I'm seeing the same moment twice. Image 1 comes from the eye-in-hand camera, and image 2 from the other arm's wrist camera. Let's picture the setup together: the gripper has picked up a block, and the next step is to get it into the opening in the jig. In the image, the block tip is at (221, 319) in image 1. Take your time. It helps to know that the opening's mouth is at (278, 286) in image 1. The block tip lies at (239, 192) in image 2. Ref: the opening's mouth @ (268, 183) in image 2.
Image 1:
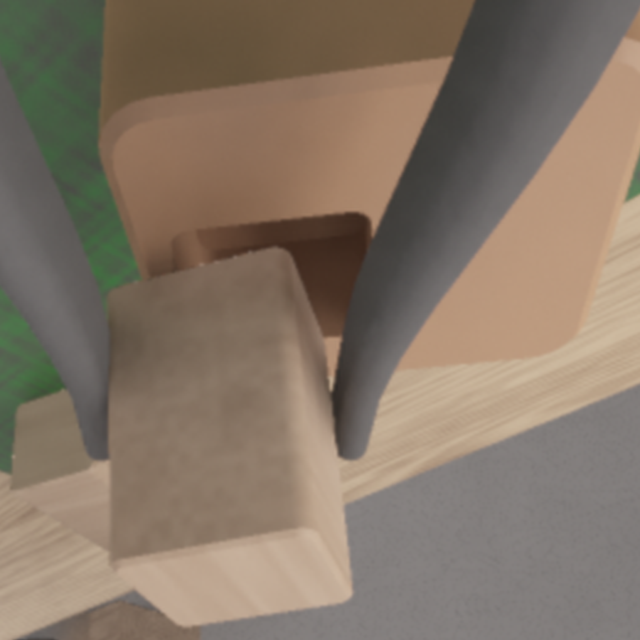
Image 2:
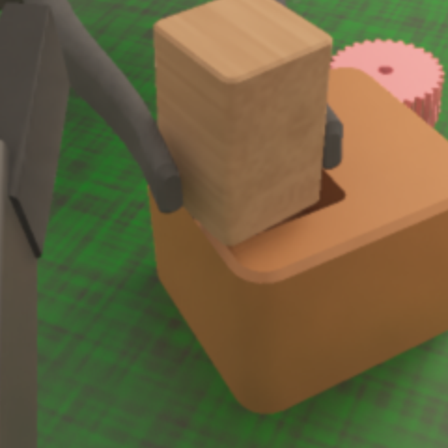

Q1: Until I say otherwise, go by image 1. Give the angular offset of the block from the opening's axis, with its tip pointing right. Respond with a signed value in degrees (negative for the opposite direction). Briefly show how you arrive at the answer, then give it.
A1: Tip at (221, 319)
30 mm back along its center line: (231, 485)
If it were straight, that would be at (223, 484)
The difference has a component of 8.2 px right
At about 6.65 px/mm, that's 8.2 / 6.65 = 1.2 mm
Its rear end leans asin(1.2 / 30) = 2° that way, so its tip points left
So: -2
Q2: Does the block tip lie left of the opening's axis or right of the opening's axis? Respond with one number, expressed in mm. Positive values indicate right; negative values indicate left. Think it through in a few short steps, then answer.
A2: Tip at (221, 319), opening at (278, 286)
Gap along the axis ≈ 3.1 mm
Pushed straight in, it lands at (221, 303)
Its miss has a component of 57.6 px left
Scale that way ≈ 6.21 px/mm
Offset = 57.6 / 6.21 = 9.3 mm
So: -9.3
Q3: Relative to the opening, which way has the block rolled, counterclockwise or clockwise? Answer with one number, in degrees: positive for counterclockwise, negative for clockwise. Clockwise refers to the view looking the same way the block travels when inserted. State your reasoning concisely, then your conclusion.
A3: Across its tip, its midline runs from (142, 338) to (303, 299)
Matched to the opening, that would run from (138, 330) to (306, 307)
So it's rolled about 9° counterclockwise
So: 9
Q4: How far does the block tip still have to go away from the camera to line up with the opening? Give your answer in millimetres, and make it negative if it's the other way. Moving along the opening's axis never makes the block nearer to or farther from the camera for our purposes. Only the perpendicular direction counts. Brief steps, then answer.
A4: Image 1: tip at (221, 319), opening at (278, 286)
Image 2: tip at (239, 192), opening at (268, 183)
Let g be the gap along the axis, d the offset away from image 1's camera, and s the offset to the right in image 1
s ≈ -9.3 mm
In image 1 it looks 4.5 mm out along the axis: 0.78 g + 0.62 d + 0.02 s = 4.5
In image 2 it looks -2.2 mm out along the axis: 0.76 g - 0.6 d + 0.25 s = -2.2
Solving: g = 3.1 mm, d = 3.7 mm
So: -3.7
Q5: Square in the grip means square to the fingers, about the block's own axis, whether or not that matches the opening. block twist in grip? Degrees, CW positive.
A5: -18°
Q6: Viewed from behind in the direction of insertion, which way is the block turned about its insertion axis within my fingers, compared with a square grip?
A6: Anticlockwise
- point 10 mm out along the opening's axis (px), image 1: (280, 339)
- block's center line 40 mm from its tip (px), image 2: (242, 54)
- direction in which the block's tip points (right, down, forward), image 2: [-0.03, 0.81, 0.59]
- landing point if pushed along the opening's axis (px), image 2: (239, 202)
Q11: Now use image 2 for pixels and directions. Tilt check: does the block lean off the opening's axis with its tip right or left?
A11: left
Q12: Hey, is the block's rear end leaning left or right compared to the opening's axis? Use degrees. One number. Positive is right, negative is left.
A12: 2
